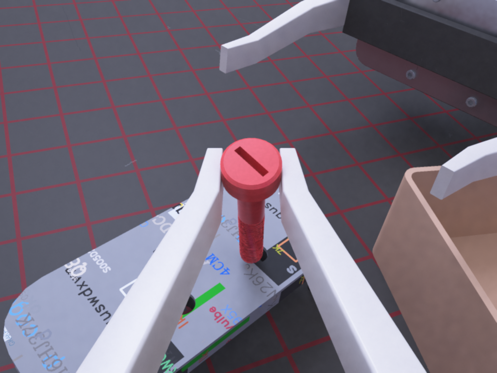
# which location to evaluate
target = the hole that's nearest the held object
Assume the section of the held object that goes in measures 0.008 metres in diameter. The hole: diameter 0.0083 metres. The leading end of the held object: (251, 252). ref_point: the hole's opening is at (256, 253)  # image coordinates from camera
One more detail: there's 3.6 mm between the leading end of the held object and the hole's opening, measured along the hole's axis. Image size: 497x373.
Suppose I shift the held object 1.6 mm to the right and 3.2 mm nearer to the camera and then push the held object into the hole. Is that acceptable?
No. That move goes the wrong way. Swing the held object's rear end 4° to the right and 16° further from the camera, pivoting on its leading end. Shift the held object 1.6 mm to the right and 3.2 mm further from the camera. Then slide it straight in.
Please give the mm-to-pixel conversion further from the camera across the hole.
2.2
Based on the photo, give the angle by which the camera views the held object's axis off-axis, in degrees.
23°
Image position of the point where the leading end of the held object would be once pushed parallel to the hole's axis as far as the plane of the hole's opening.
(250, 259)
